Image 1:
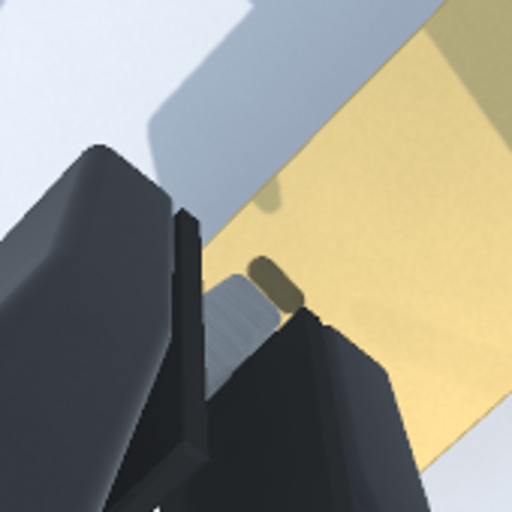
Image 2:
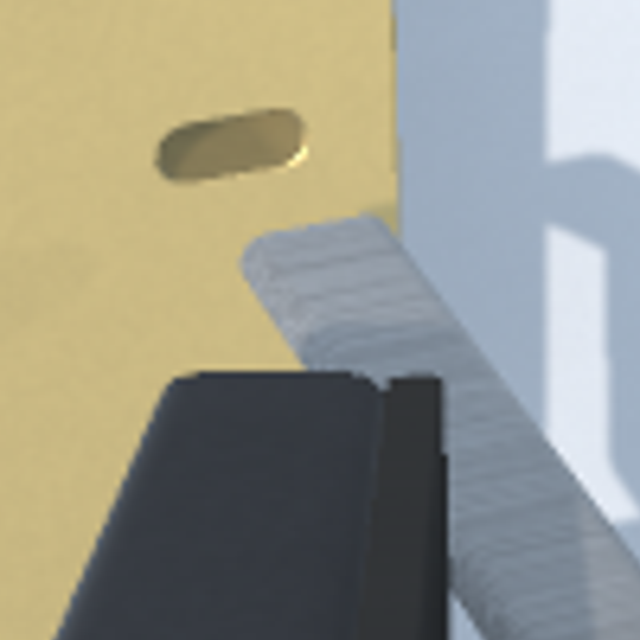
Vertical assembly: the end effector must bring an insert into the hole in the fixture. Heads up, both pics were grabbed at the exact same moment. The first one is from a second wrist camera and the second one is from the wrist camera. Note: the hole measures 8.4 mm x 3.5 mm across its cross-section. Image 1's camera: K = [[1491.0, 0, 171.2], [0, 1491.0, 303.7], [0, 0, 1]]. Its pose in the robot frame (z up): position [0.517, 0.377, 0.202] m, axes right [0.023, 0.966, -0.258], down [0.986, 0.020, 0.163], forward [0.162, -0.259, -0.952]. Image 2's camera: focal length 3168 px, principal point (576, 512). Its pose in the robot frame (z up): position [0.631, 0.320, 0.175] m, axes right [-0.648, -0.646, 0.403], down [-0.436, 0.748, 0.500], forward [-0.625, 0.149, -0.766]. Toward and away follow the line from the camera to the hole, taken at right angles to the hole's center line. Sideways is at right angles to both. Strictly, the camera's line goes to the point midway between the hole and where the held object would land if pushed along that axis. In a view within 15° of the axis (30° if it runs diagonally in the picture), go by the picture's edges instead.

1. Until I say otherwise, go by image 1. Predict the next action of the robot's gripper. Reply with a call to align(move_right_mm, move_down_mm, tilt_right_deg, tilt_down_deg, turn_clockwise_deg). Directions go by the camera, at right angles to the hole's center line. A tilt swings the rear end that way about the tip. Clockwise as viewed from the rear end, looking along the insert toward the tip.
align(0.1, 0.0, -2, 1, 0)
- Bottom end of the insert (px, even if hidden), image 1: (253, 302)
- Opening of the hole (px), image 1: (275, 285)
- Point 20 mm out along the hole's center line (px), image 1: (240, 312)
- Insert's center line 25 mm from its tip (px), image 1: (208, 339)
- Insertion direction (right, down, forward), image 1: [0.26, -0.16, 0.95]
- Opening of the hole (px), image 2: (233, 147)
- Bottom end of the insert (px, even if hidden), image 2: (312, 245)
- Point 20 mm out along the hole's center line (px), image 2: (362, 314)
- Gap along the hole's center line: 12.5 mm
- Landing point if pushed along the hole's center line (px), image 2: (234, 145)
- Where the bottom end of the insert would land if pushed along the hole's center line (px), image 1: (274, 285)
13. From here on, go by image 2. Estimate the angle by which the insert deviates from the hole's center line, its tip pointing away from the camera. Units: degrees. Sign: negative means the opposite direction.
-1.3
